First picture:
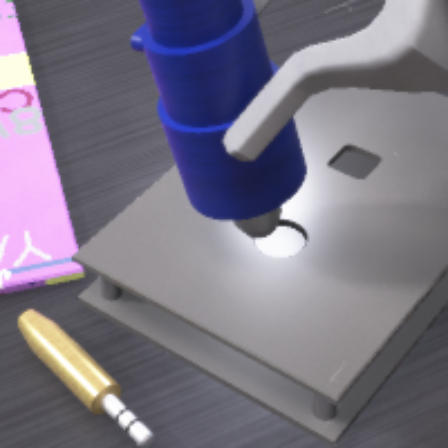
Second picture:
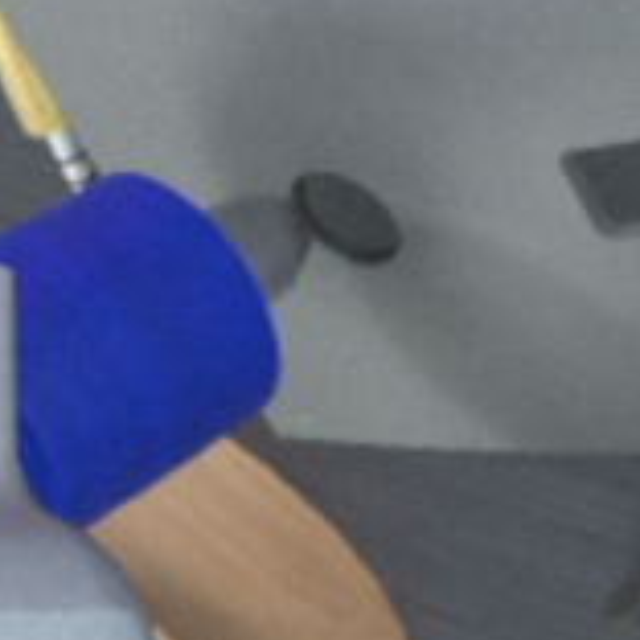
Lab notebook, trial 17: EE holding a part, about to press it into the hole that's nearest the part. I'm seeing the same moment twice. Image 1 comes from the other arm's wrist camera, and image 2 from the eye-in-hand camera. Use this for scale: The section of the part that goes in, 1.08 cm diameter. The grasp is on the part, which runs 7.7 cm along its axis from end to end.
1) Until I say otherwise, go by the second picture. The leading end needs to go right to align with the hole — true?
yes
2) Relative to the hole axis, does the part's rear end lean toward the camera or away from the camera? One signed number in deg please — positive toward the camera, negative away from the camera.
2
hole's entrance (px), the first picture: x=280, y=237
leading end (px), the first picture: x=261, y=227
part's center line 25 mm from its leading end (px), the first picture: x=233, y=136
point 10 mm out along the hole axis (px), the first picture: x=280, y=203
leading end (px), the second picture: x=283, y=227
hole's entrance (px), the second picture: x=344, y=219
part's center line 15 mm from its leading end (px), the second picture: x=161, y=306
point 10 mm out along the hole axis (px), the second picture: x=285, y=292
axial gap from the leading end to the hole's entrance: 4.0 mm
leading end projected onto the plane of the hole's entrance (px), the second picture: x=305, y=199
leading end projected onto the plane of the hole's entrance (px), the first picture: x=261, y=240
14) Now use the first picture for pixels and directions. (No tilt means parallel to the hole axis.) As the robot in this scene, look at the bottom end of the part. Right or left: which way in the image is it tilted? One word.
right
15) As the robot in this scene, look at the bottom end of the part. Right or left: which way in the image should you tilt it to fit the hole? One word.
left
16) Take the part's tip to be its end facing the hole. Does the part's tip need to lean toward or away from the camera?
It needs to lean away from the camera.
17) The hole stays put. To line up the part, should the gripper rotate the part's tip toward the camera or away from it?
Rotate the tip 2° away from the camera.
